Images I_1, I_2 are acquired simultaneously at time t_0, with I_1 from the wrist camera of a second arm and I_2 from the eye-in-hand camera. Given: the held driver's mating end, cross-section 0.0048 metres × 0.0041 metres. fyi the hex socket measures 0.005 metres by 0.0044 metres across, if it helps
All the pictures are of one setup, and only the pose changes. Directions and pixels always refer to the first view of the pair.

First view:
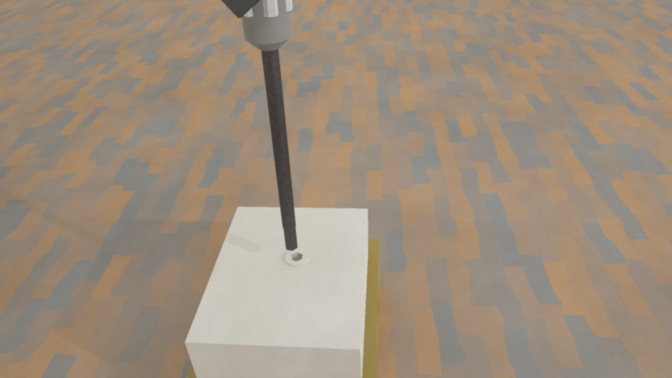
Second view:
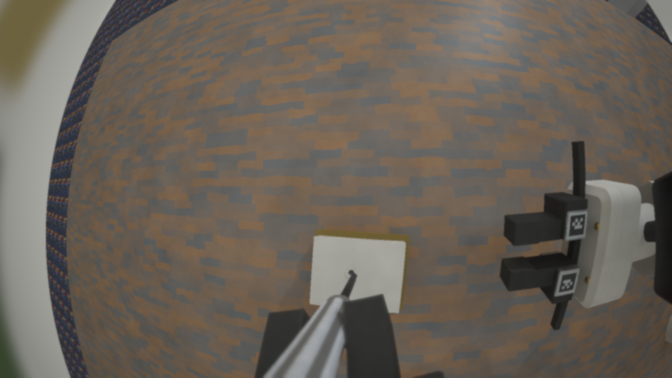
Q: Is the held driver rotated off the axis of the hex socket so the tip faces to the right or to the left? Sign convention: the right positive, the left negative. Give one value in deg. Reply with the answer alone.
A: -0.7
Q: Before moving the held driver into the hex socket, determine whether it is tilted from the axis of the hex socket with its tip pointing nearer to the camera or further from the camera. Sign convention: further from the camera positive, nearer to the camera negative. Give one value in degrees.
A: 1.5
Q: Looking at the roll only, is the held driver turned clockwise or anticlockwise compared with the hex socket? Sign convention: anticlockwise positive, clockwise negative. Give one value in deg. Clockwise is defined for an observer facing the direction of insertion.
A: 18.2
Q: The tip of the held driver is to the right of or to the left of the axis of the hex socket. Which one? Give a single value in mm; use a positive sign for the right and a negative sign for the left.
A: -1.4
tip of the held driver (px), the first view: (291, 247)
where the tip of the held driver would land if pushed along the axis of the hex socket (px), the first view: (293, 262)
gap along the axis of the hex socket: 7.5 mm

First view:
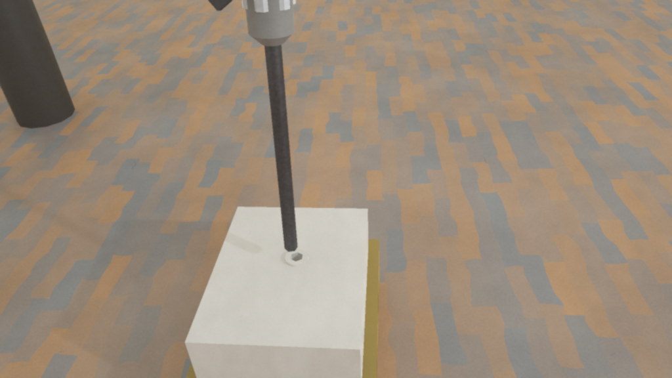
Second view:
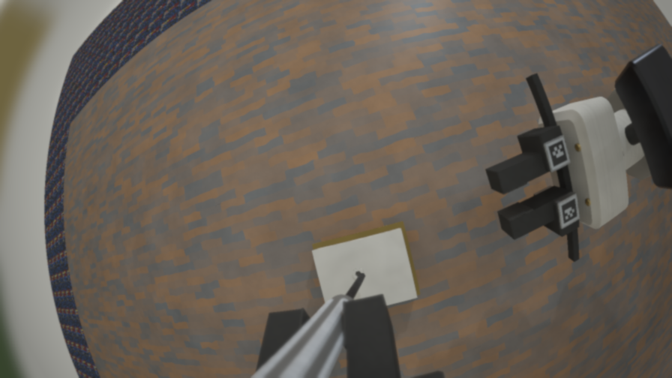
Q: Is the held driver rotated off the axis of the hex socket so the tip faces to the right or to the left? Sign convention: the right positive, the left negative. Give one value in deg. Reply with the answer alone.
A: -1.6
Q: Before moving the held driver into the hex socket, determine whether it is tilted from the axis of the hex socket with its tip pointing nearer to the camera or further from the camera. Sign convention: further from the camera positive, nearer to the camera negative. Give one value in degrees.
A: -1.4
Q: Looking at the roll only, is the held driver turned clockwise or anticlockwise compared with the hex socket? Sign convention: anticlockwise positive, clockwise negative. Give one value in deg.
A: -15.0
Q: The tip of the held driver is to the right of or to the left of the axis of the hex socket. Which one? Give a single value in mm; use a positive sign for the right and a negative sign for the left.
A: -1.6
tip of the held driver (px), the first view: (291, 248)
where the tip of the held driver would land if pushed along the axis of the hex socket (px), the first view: (293, 263)
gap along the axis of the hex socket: 7.3 mm

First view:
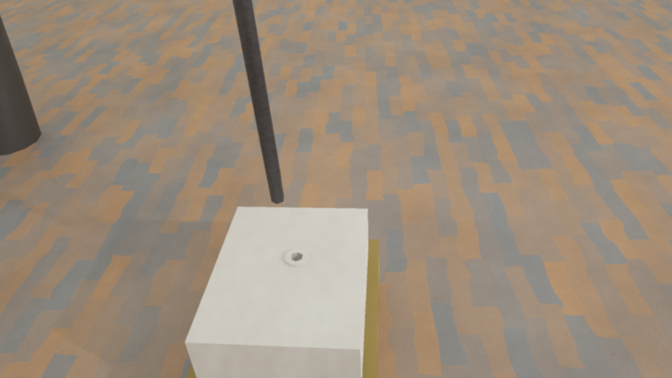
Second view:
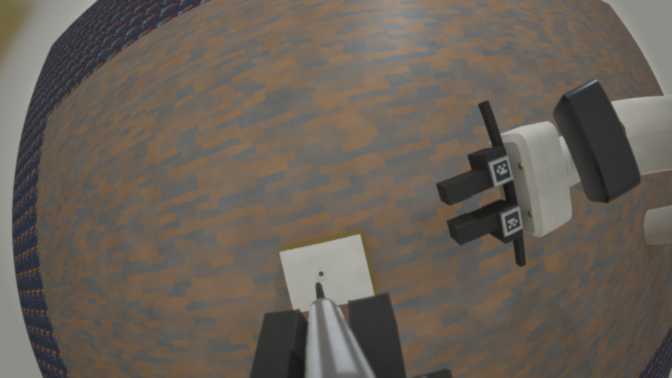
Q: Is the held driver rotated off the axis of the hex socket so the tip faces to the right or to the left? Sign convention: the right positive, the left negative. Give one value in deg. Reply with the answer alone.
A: 1.5
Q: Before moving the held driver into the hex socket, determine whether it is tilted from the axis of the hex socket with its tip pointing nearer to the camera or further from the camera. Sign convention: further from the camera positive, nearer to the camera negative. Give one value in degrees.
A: 8.6
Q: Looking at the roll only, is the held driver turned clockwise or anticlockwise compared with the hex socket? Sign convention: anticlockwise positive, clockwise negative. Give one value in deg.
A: 1.8
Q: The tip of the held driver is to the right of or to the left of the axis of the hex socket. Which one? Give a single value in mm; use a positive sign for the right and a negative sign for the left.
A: -3.9
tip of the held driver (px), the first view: (278, 199)
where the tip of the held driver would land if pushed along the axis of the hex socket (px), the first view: (285, 256)
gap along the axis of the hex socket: 26.1 mm
